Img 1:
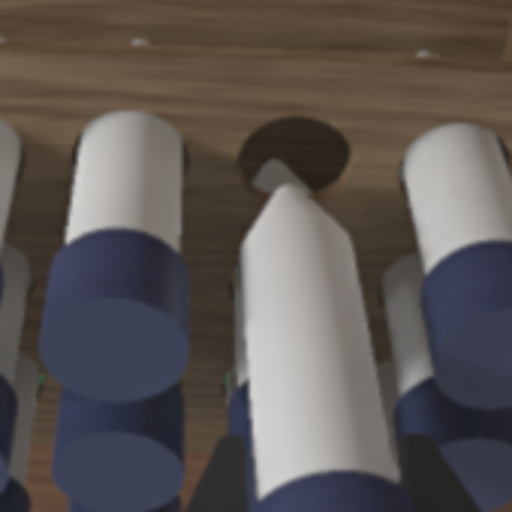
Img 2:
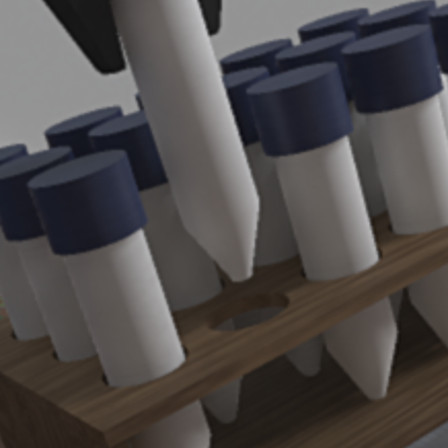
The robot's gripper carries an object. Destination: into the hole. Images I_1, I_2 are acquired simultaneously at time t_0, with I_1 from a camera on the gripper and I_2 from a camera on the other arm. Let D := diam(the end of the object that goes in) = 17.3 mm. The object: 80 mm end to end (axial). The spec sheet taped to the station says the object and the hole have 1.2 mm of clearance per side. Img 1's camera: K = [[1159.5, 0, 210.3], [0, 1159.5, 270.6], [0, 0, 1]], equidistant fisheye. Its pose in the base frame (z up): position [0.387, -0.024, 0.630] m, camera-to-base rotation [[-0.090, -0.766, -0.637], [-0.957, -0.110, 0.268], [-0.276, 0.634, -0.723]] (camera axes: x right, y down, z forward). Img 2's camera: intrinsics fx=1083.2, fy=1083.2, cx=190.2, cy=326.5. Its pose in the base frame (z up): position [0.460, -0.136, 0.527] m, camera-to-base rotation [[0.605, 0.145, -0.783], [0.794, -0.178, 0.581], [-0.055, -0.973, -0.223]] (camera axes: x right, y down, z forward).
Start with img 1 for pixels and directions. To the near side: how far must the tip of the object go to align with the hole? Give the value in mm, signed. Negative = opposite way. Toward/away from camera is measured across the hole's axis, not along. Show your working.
Img 1: tip at (288,195), hole at (295,164)
Img 2: tip at (241,277), hole at (247,311)
Let g be the gap along the axis, d the offset away from img 1's camera, and s the offset to the right in img 1
s ≈ -1.6 mm
In img 1 it looks 4.9 mm out along the axis: 0.6 g + 0.8 d + 0.01 s = 4.9
In img 2 it looks 7.7 mm out along the axis: 0.94 g + 0.28 d - 0.21 s = 7.7
Solving: g = 7.7 mm, d = 0.3 mm
So: 0.3
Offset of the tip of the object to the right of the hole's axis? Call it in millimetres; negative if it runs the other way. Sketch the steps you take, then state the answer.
Tip at (288,195), hole at (295,164)
Gap along the axis ≈ 7.8 mm
Pushed straight in, it lands at (285,167)
Its miss has a component of 9.6 px left
Scale that way ≈ 5.95 px/mm
Offset = 9.6 / 5.95 = 1.6 mm
So: -1.6
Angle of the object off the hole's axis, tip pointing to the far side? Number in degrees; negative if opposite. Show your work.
Tip at (288,195)
50 mm back along its center line: (318,426)
If it were straight, that would be at (306,431)
The difference has a component of 4.2 px to the near side
At about 4.9 px/mm, that's 4.2 / 4.9 = 0.9 mm
Its tail end leans asin(0.9 / 50) = 1° that way, so its tip points to the far side
So: 1
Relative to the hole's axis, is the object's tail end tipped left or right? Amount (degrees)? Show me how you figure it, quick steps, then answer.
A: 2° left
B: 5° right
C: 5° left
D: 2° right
Tip at (288,195)
50 mm back along its center line: (318,426)
If it were straight, that would be at (306,431)
The difference has a component of 12.7 px right
At about 7.62 px/mm, that's 12.7 / 7.62 = 1.7 mm
Its tail end leans asin(1.7 / 50) = 2° that way, so its tip points left
So: D
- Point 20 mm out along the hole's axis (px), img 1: (302,241)
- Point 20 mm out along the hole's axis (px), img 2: (222,229)
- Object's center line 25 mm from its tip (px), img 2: (208,173)
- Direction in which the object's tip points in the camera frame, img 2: [0.31, 0.88, 0.37]
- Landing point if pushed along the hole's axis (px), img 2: (251,308)
